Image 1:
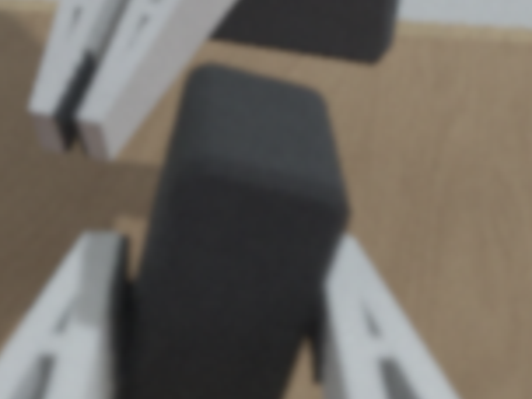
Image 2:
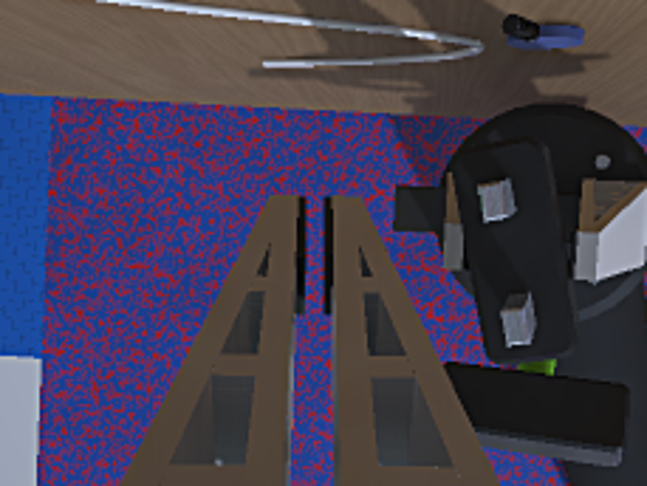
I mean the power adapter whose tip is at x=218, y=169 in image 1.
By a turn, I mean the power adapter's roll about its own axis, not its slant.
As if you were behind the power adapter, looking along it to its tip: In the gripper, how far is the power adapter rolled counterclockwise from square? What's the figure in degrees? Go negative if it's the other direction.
-14

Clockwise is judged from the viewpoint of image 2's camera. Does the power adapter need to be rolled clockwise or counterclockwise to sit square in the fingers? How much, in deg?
clockwise, 14°
